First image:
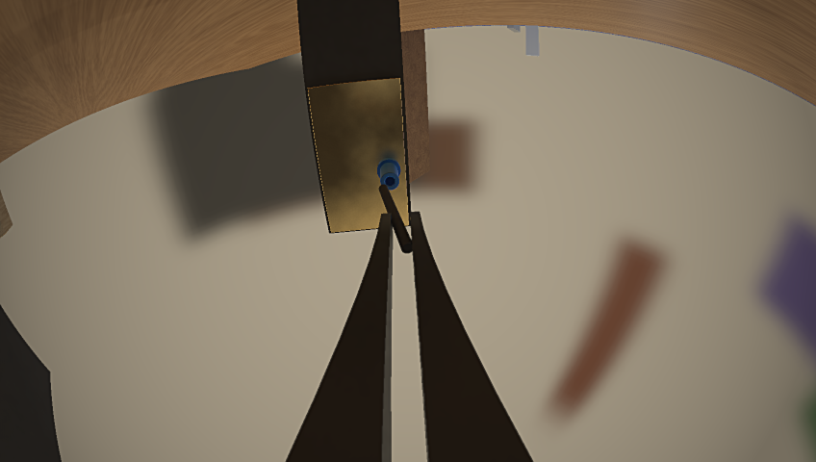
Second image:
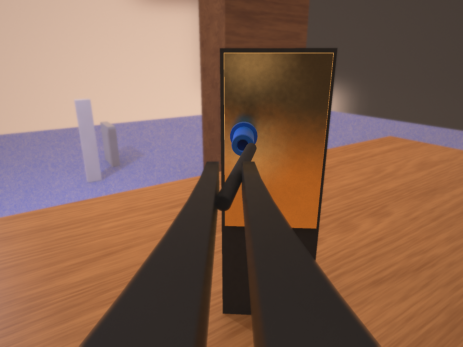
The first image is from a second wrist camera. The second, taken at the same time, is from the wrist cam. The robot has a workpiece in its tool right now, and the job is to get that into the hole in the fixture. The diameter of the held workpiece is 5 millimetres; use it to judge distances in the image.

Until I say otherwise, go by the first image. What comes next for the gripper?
Tilt the workpiece's back end 7° left, pivoting on its leading end. Move the workpiece 4.2 mm right and 0.9 mm towards the camera. Then guide it straight in.
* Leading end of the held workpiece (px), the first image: (383, 188)
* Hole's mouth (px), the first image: (389, 181)
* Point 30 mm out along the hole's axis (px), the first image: (392, 203)
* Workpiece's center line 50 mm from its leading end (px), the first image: (400, 231)
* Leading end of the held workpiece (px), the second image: (251, 147)
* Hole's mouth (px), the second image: (242, 145)
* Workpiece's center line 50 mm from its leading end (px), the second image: (231, 186)
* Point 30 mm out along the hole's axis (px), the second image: (240, 163)
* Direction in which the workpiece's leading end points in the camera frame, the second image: [0.19, -0.33, 0.92]
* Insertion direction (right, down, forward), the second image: [0.06, -0.33, 0.94]
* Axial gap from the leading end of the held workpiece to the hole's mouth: 7.6 mm
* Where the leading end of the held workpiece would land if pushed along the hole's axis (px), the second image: (251, 144)
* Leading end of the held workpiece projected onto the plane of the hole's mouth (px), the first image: (382, 183)
